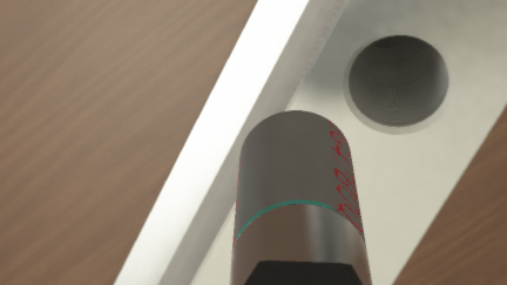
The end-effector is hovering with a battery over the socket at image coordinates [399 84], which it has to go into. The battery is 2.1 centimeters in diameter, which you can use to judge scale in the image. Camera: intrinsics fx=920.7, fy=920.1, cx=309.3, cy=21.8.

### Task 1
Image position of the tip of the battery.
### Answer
[295, 160]

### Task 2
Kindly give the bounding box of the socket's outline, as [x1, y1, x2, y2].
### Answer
[348, 37, 449, 129]

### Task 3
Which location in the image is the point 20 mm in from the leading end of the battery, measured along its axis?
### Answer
[297, 216]

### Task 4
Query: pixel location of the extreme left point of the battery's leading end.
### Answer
[240, 164]

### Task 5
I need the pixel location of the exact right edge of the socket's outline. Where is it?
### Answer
[449, 81]

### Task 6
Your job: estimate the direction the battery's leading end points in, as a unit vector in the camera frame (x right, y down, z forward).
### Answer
[-0.03, -0.33, 0.94]

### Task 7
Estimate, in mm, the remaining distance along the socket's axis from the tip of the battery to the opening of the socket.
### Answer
26 mm

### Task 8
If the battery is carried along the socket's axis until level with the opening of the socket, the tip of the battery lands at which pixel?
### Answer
[299, 102]

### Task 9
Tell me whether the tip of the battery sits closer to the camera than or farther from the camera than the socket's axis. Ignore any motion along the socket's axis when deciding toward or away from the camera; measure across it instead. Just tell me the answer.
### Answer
farther

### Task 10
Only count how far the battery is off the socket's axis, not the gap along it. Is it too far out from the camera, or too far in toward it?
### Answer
Too far out from the camera, 3 mm.

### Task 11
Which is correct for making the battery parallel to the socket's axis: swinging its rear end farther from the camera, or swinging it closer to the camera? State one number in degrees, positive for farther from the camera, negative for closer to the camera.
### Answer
0.7

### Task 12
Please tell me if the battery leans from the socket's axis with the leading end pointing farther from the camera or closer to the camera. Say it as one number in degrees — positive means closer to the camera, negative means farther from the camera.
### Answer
-0.7

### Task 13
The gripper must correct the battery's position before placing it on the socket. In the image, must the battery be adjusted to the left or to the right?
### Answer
To the right

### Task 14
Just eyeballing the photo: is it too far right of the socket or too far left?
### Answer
It's too far left.
